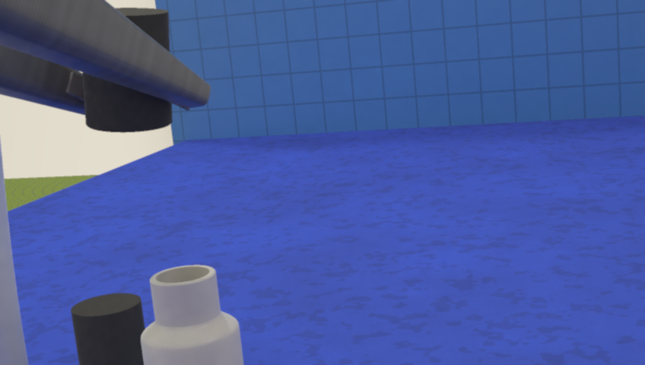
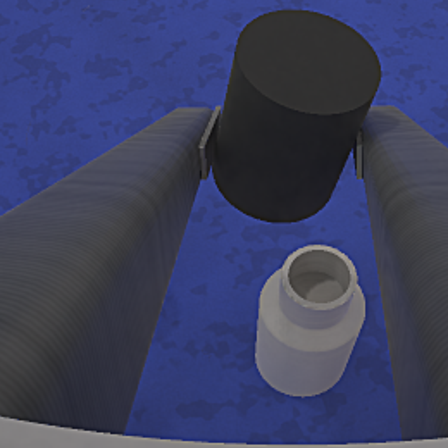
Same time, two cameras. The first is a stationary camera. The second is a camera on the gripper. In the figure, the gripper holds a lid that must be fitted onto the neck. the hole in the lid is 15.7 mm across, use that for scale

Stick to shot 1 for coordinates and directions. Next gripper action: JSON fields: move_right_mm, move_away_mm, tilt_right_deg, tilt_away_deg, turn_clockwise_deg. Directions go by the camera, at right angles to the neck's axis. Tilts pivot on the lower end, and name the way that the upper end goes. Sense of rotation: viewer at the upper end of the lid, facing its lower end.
{"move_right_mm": 7.4, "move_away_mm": -7.8, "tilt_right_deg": -5, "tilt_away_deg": 6, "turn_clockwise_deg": 0}
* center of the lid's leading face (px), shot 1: (129, 123)
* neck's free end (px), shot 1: (182, 274)
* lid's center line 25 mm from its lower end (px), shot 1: (124, 12)
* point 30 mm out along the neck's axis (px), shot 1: (166, 145)
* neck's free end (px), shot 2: (319, 275)
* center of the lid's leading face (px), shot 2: (273, 172)
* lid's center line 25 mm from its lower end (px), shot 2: (309, 59)
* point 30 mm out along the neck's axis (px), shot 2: (338, 190)
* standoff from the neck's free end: 35.0 mm
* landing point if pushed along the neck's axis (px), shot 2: (264, 276)
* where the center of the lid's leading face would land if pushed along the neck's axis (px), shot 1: (149, 270)
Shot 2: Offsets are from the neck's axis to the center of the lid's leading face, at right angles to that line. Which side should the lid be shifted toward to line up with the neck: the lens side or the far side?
the far side
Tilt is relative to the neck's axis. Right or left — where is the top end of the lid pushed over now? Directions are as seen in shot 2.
It is pushed over to the right.
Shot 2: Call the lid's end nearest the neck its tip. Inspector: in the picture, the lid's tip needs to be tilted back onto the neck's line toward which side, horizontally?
Right
